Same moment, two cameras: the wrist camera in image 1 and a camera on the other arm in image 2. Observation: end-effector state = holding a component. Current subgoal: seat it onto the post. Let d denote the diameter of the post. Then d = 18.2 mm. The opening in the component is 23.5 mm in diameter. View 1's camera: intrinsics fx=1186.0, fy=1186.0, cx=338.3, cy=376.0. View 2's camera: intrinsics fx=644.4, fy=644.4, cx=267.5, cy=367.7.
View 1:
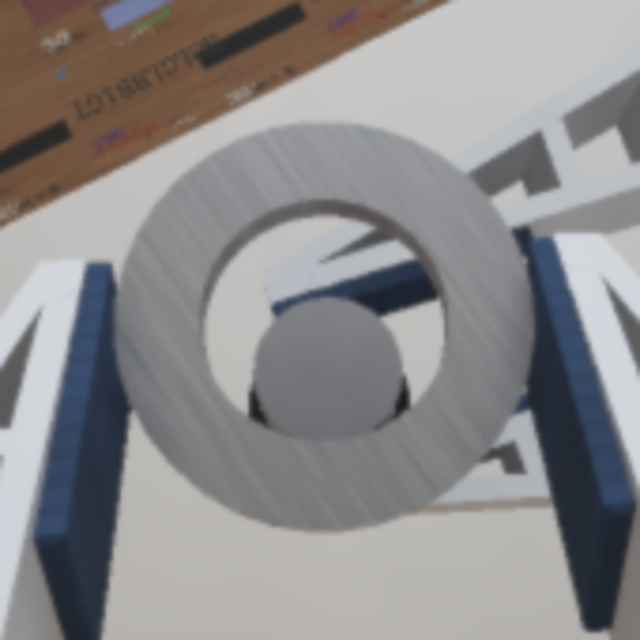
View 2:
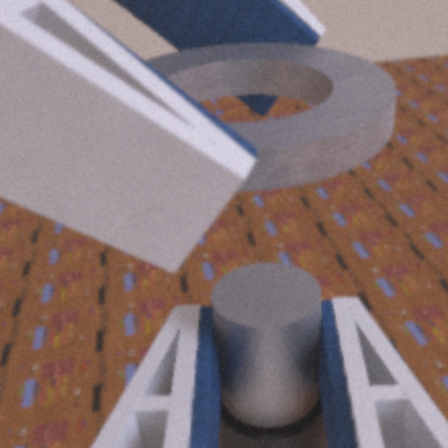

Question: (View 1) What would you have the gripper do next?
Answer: Shift the component 2.0 mm up in the image. Then guide it straight on.
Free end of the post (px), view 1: (327, 370)
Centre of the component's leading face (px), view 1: (324, 330)
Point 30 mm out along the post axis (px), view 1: (324, 304)
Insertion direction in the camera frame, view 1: [0.00, 0.20, 0.98]
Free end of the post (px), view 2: (266, 292)
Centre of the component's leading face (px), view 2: (245, 125)
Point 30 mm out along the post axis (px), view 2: (259, 108)
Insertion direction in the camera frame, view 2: [0.03, 0.74, 0.67]
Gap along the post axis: 27.6 mm
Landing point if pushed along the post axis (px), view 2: (254, 291)
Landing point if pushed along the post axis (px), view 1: (327, 386)
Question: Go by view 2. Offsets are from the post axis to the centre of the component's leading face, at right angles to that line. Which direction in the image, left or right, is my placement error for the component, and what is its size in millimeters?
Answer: Left, 1.9 mm
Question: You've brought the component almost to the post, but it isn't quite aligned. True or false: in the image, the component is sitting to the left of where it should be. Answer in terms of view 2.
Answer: True
